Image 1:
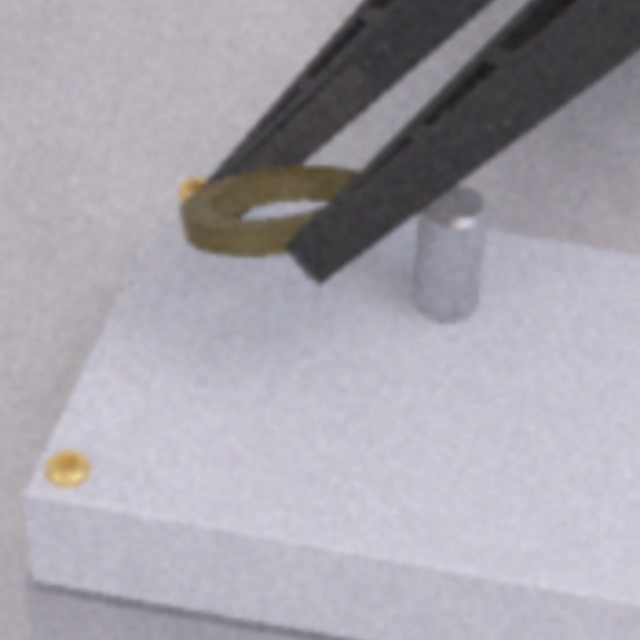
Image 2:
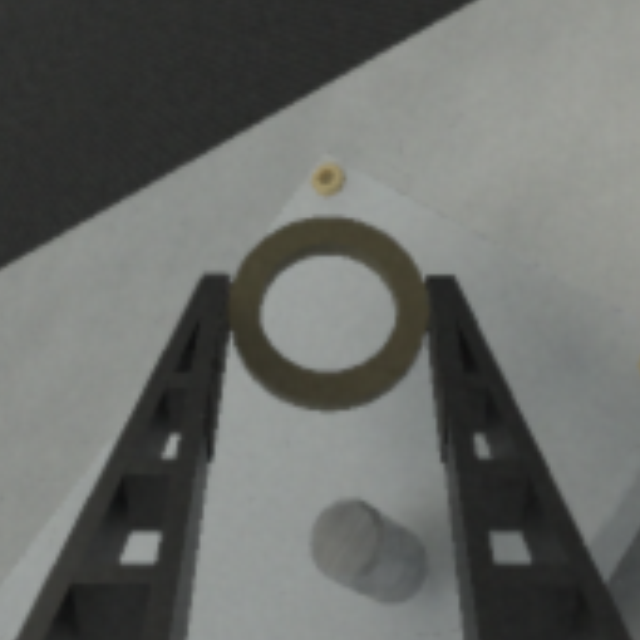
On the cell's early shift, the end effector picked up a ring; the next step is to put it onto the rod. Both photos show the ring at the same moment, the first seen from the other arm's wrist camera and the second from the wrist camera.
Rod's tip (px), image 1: (454,201)
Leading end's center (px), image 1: (281,223)
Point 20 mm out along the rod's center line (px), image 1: (465,100)
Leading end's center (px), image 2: (328,316)
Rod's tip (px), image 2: (344,538)
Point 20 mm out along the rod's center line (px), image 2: (290,507)
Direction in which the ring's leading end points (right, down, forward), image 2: [0.00, 0.52, 0.86]
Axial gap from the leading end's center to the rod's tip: 6 mm
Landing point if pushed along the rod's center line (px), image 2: (341,329)
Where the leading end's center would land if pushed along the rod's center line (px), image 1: (281,251)
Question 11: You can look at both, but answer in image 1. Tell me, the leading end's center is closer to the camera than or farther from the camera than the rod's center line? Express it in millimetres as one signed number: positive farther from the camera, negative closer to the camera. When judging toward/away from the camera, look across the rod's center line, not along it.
-16
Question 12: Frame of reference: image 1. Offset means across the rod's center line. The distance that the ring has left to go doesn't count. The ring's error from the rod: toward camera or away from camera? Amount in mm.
Toward camera, 16 mm.
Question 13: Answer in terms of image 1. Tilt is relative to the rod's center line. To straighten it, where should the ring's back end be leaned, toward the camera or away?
It should be leaned toward the camera.
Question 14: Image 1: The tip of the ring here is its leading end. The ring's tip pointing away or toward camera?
toward
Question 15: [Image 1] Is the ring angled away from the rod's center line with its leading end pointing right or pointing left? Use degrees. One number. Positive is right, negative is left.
10
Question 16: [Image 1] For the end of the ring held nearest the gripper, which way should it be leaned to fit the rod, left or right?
right
